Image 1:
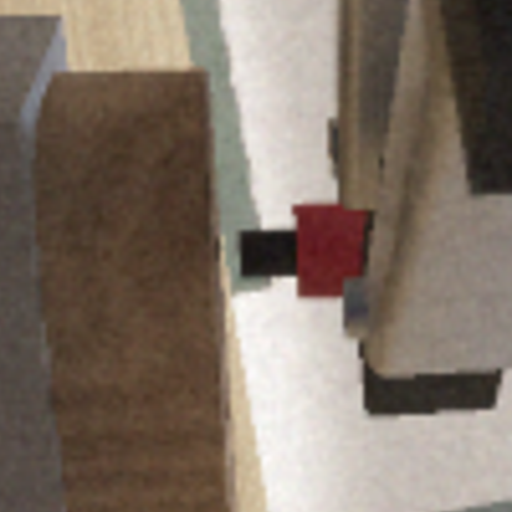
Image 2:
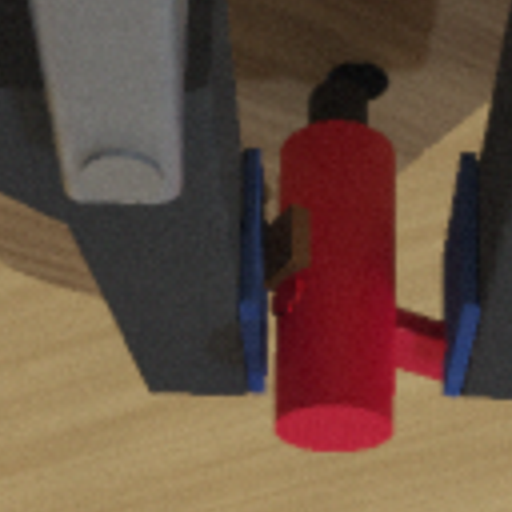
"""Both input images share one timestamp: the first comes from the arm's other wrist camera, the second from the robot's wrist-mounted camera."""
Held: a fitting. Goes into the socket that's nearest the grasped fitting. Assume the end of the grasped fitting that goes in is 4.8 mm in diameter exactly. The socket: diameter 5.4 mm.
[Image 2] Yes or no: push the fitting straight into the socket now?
No. Move the fitting 2 mm right and 1 mm farther from the camera. Then slide it straight in.
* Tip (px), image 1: (239, 255)
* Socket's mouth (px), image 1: (218, 247)
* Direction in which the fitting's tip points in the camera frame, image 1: [-0.99, 0.05, -0.13]
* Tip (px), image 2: (338, 97)
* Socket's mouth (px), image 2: (357, 82)
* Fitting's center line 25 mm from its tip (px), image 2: (334, 378)
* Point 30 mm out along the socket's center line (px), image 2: (354, 417)
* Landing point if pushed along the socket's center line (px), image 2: (338, 76)
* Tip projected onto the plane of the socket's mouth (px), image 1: (218, 256)
